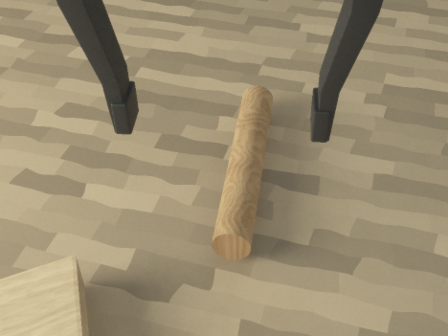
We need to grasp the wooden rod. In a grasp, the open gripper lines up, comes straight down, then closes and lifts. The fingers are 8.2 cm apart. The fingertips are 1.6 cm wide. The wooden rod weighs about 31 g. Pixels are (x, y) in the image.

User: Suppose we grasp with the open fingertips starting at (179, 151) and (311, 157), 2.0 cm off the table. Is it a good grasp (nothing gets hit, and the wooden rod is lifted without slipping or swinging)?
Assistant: No
